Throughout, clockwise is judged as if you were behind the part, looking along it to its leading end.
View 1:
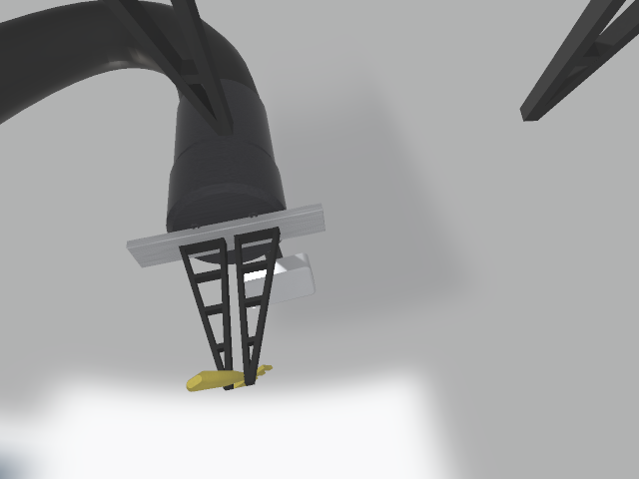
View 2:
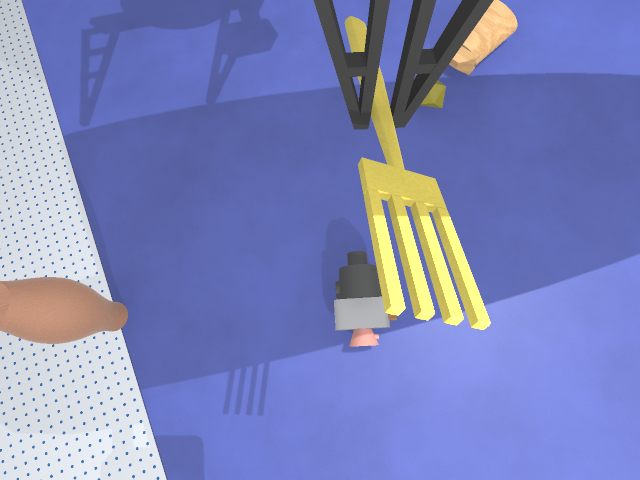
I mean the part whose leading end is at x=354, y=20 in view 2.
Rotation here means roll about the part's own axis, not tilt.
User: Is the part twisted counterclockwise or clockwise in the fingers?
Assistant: Clockwise

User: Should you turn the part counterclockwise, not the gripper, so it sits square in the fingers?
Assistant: Yes
